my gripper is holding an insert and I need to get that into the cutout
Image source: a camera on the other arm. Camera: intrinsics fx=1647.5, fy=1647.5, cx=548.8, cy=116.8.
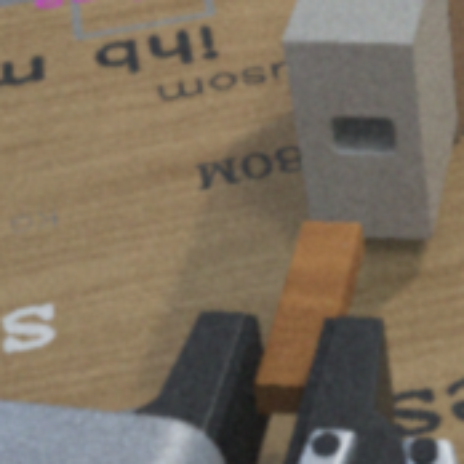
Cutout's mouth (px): [363, 135]
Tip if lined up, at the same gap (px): [333, 239]
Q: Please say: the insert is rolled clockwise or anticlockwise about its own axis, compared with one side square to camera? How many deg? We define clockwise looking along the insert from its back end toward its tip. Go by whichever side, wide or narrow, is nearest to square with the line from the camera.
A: Anticlockwise, 18°
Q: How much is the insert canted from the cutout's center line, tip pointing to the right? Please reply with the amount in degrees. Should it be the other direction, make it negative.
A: -1
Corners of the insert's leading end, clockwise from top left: [301, 221], [361, 223], [365, 252], [306, 250]
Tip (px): [333, 237]
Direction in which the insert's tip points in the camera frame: [0.08, -0.61, 0.79]
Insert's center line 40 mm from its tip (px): [290, 394]
